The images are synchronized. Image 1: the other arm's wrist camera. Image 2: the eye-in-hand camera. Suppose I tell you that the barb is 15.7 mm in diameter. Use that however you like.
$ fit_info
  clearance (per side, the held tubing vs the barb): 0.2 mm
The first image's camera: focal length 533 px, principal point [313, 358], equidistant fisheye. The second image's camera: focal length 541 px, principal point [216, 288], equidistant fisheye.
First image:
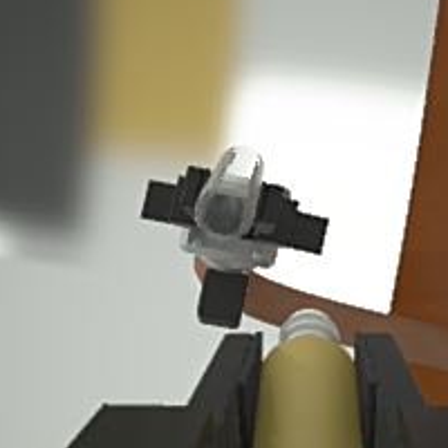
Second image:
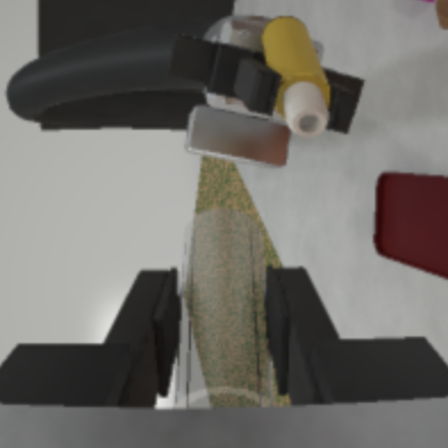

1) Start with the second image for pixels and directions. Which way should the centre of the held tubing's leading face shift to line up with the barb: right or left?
right
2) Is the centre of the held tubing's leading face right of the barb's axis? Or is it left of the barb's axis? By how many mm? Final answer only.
left, 32 mm
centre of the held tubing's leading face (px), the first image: [223, 214]
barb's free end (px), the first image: [309, 328]
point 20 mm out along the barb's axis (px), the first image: [309, 289]
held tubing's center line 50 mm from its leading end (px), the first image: [240, 170]
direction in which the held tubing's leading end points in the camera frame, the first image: [0.00, 0.63, -0.78]
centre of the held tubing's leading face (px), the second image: [222, 236]
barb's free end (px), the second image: [309, 123]
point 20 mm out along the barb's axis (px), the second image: [317, 155]
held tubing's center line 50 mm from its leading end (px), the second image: [223, 396]
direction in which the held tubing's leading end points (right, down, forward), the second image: [0.00, -0.75, 0.66]
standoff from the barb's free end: 59 mm
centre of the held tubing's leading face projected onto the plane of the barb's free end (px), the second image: [220, 123]
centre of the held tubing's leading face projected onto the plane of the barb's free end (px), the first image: [191, 304]
